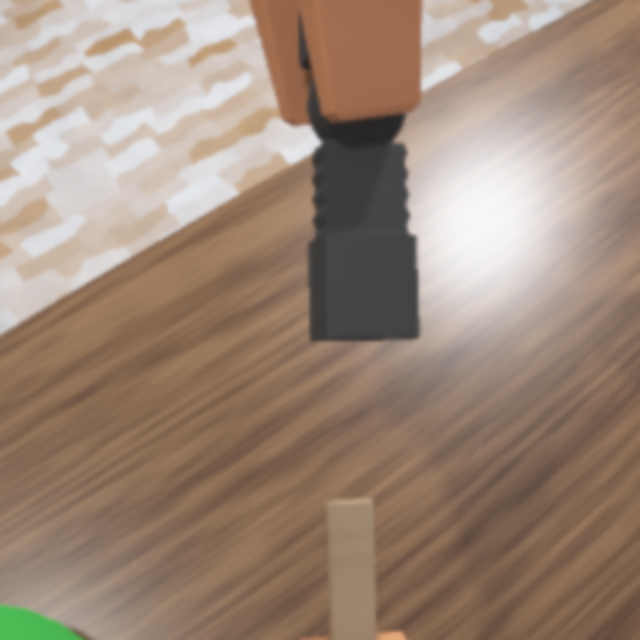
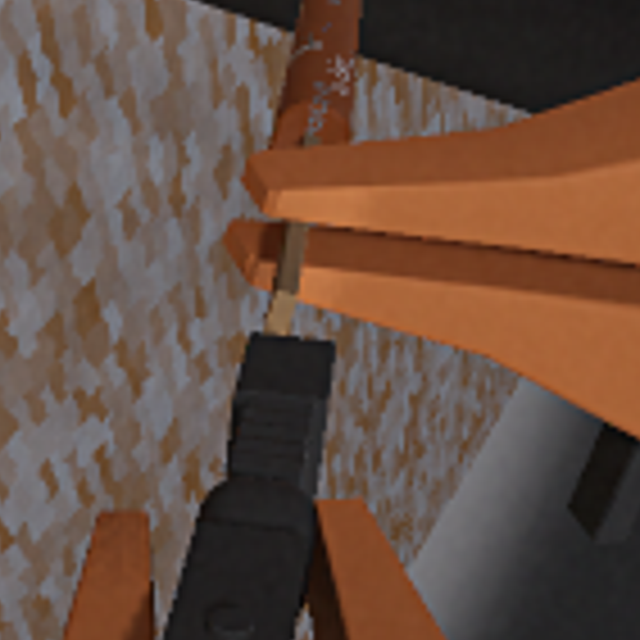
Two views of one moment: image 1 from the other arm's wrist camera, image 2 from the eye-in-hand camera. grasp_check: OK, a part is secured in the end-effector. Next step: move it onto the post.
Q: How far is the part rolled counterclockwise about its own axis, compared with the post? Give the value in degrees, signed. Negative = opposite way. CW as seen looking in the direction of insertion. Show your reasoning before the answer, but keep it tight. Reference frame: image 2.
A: Across its leading end, its midline runs from (243, 383) to (330, 393)
Matched to the post, that would run from (245, 376) to (329, 400)
So it's rolled about 10° counterclockwise
Answer: +10
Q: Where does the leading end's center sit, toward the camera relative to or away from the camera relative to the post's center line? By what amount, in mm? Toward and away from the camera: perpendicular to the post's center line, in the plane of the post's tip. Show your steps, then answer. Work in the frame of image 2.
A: Image 2: leading end at (287, 388), post at (280, 315)
Image 1: leading end at (363, 340), post at (348, 501)
Let g be the gap along the axis, d the offset away from image 2's camera, and s the offset to the right in image 2
s ≈ 1.7 mm
In image 2 it looks 6.2 mm out along the axis: 0.45 g + 0.89 d - 0.01 s = 6.2
In image 1 it looks 17.2 mm out along the axis: 0.98 g - 0.05 d - 0.19 s = 17.2
Solving: g = 17.8 mm, d = -2.0 mm
Answer: toward, 2.0 mm
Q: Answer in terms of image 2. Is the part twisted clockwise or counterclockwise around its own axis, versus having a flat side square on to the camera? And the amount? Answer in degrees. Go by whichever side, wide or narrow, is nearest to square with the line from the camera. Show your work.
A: Across its leading end, its midline runs from (243, 383) to (330, 393)
Square to the camera, that would run from (244, 380) to (330, 395)
So it's rolled about 4° counterclockwise
Answer: counterclockwise, 4°
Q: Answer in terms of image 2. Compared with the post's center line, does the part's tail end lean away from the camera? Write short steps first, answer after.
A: If it were straight, the part would be seen about 29° from end-on
It's seen about 28° from end-on
Its tail end leans 29 - 28 = 1° toward the camera, so its leading end points away from the camera
Answer: no
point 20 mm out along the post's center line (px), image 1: (341, 321)
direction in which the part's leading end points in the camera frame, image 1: [0.02, 1.00, -0.10]
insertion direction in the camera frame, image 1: [0.04, 1.00, -0.07]
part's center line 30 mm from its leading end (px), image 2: (246, 584)
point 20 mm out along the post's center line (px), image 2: (262, 417)
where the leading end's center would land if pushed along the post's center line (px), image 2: (300, 300)
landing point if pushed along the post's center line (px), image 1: (370, 502)
